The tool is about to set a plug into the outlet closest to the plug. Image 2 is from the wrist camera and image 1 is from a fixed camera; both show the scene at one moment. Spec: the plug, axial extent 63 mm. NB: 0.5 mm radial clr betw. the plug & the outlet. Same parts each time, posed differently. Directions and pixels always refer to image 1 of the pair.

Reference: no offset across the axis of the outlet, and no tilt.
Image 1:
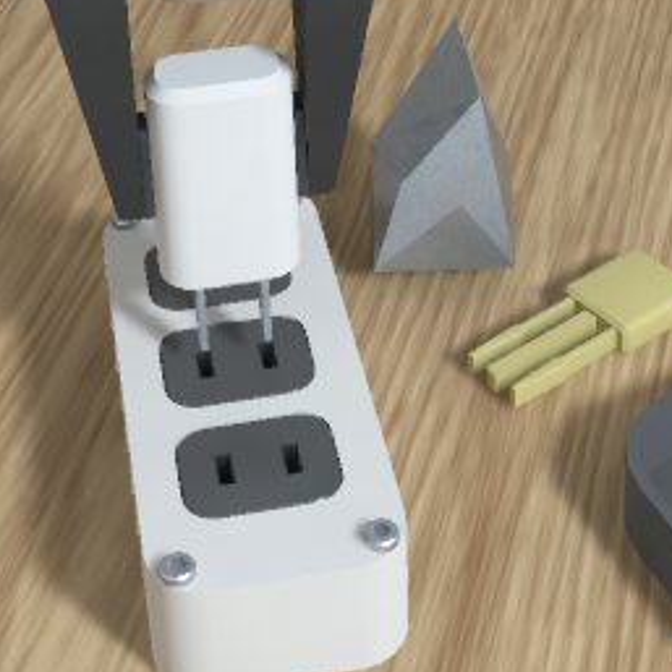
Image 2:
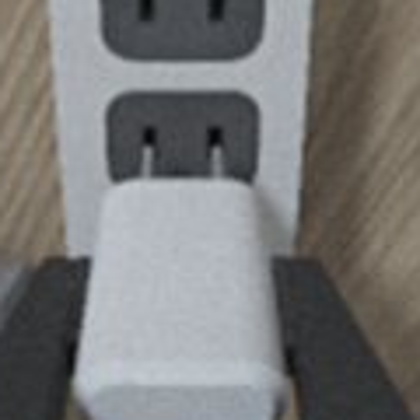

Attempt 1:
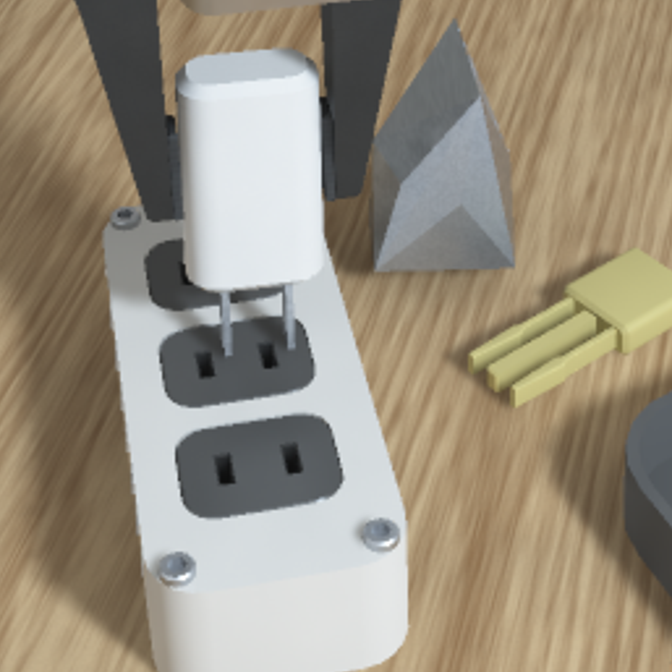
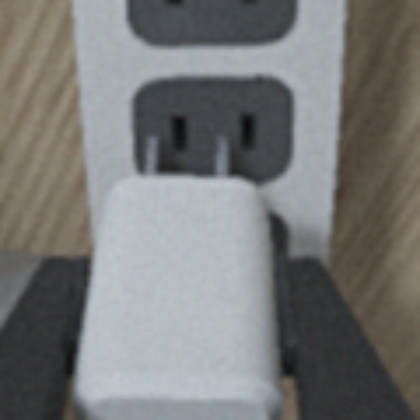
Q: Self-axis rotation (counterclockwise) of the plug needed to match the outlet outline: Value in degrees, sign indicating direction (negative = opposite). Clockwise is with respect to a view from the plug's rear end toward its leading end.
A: 1
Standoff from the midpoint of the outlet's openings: 0.5 mm

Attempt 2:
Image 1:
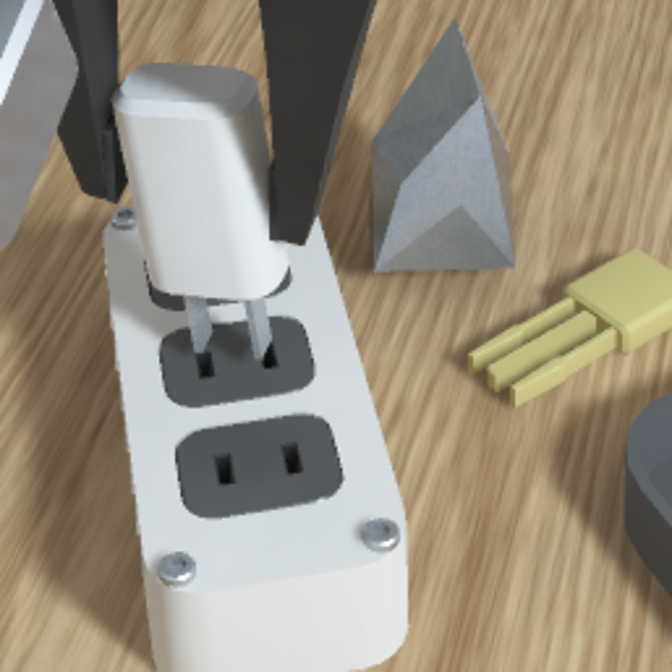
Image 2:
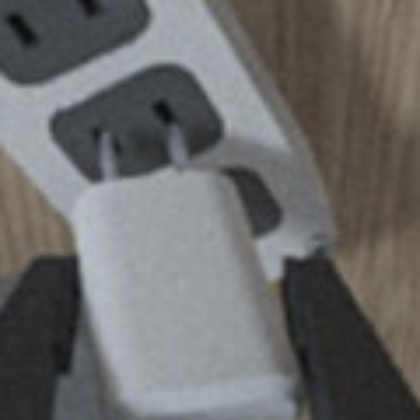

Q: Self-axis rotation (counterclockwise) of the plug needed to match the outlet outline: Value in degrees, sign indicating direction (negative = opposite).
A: 27
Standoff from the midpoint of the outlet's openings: 3.4 mm
